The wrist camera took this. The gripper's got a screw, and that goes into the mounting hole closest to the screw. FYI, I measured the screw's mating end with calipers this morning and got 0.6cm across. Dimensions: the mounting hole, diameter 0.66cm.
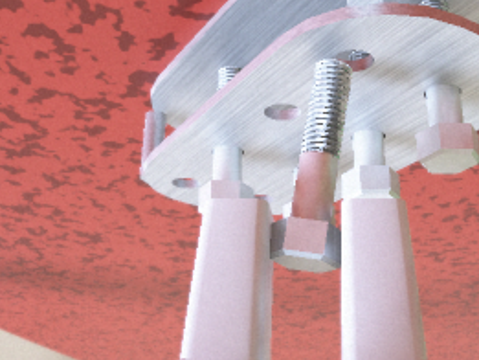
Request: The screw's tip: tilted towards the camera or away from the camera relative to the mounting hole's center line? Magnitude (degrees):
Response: 0 degrees
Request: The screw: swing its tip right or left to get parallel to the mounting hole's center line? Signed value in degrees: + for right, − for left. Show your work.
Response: Tip at (334, 68)
30 mm back along its center line: (304, 256)
If it were straight, that would be at (340, 257)
The difference has a component of 35.9 px left
At about 7.26 px/mm, that's 35.9 / 7.26 = 4.9 mm
Its back end leans asin(4.9 / 30) = 9° that way, so its tip points right
Final answer: -9
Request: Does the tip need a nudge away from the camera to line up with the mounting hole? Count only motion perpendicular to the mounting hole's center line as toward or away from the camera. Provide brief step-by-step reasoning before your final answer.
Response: Tip at (334, 68), mounting hole at (352, 61)
Gap along the axis ≈ 0.6 mm
Pushed straight in, it lands at (334, 65)
Its miss has a component of 3.2 px away from the camera
Scale that way ≈ 3.32 px/mm
Offset = 3.2 / 3.32 = 1.0 mm
Final answer: no
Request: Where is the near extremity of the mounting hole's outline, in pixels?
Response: (352, 49)
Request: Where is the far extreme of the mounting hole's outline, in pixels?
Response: (353, 71)
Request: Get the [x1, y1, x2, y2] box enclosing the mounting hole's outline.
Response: [331, 49, 374, 71]
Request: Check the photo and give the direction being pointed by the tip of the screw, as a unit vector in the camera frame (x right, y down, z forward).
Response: [0.11, -0.89, 0.45]
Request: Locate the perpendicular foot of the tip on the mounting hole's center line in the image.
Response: (353, 64)
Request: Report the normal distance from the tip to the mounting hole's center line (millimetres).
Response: 3.1
